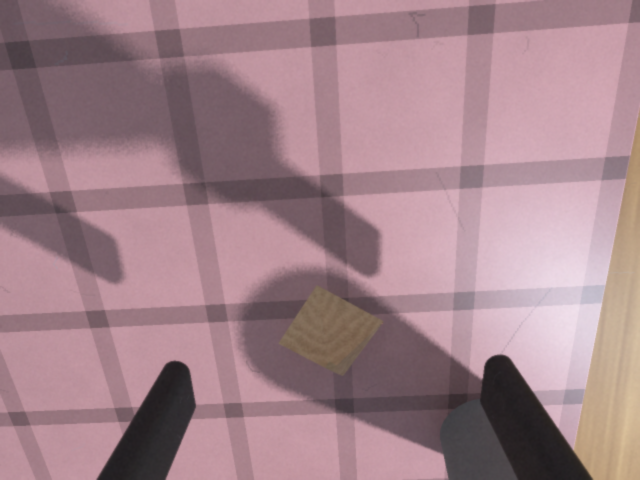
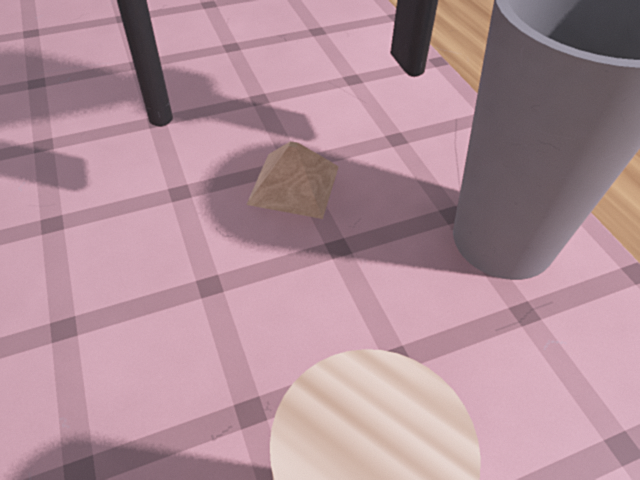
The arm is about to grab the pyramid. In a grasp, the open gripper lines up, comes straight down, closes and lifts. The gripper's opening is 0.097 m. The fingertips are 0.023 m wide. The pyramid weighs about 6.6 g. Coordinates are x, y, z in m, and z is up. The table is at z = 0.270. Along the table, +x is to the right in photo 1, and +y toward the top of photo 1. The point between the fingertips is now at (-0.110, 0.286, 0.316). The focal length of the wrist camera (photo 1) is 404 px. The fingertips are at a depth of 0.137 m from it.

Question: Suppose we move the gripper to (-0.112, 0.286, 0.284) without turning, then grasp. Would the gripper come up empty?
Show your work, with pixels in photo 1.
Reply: Open fingertips: (213, 332) and (448, 327)
Their height above the table: 0.014 m
Way in: clear.
The fingers overlap it by 0.010 m from their tips.
They meet a corner or a slope.
That's too steep for friction to hold.
Answer: Yes

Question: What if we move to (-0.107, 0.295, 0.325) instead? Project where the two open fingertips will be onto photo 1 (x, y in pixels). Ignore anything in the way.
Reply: (191, 381) and (504, 376)

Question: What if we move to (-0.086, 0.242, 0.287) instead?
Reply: (276, 421) and (496, 418)

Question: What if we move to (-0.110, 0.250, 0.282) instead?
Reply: (226, 398) and (442, 394)

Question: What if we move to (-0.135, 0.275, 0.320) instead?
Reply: (122, 417) and (405, 413)
